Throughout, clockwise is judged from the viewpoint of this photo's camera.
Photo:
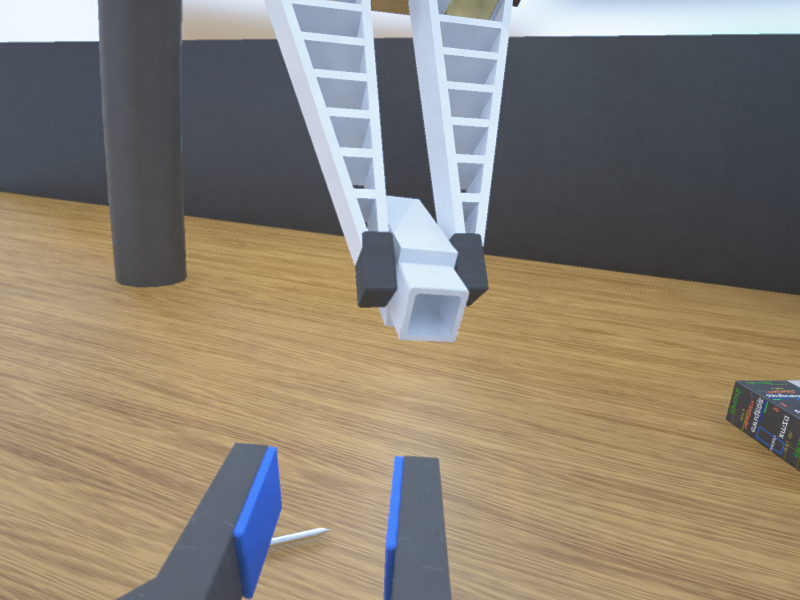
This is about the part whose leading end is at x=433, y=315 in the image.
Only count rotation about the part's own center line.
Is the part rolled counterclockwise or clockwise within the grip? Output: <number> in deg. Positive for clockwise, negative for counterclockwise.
4.6

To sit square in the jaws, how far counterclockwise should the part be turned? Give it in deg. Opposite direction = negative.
4.6
